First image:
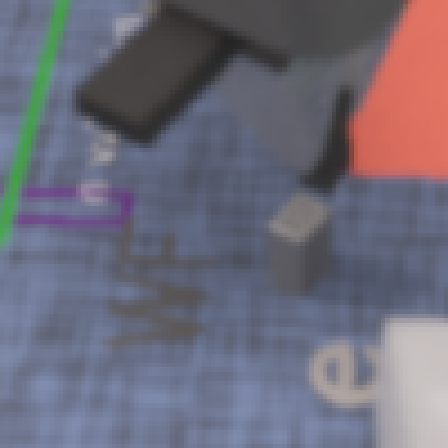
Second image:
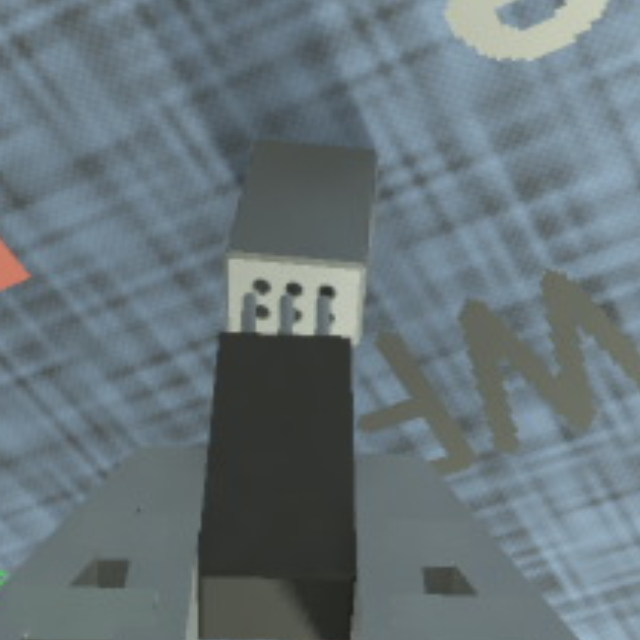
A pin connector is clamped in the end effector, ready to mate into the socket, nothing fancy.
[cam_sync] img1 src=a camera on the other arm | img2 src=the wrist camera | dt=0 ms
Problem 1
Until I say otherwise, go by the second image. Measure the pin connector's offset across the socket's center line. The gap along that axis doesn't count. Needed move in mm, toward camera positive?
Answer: -6.2 mm
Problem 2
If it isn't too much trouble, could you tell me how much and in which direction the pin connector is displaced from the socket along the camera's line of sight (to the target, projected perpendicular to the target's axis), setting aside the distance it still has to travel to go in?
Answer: 6.2 mm toward the camera
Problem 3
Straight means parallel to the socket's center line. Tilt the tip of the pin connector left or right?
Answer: Right
